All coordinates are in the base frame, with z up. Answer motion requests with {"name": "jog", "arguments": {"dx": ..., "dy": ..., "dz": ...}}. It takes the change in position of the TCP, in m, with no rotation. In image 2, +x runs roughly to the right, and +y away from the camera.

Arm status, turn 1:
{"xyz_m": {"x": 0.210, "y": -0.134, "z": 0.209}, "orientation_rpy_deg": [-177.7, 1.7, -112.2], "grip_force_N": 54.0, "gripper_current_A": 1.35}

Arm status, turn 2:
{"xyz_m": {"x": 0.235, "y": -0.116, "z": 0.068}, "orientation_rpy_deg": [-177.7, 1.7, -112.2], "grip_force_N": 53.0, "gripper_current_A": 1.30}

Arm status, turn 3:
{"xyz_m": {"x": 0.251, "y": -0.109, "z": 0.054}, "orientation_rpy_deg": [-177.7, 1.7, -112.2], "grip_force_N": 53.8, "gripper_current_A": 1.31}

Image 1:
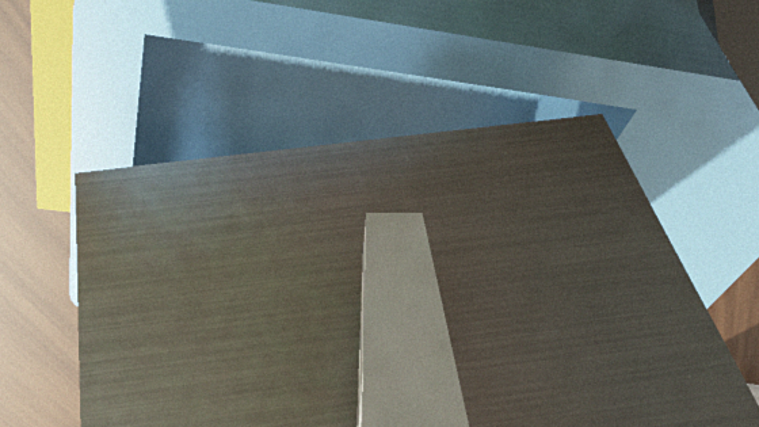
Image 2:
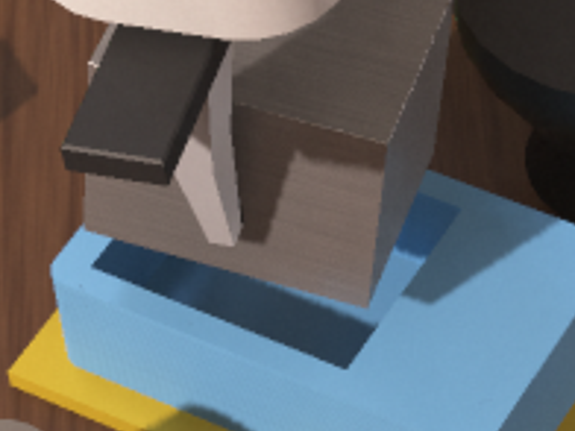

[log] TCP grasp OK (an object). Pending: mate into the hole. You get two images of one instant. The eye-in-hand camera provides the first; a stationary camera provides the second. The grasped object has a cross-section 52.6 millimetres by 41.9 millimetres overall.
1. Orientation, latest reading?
[-177.7, 1.7, -112.2]
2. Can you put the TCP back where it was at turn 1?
{"name": "jog", "arguments": {"dx": -0.041, "dy": -0.025, "dz": 0.155}}
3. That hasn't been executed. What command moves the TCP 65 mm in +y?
{"name": "jog", "arguments": {"dx": 0.000, "dy": 0.065, "dz": 0.000}}
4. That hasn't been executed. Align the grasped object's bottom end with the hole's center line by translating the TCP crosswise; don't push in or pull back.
{"name": "jog", "arguments": {"dx": 0.002, "dy": -0.001, "dz": 0.000}}
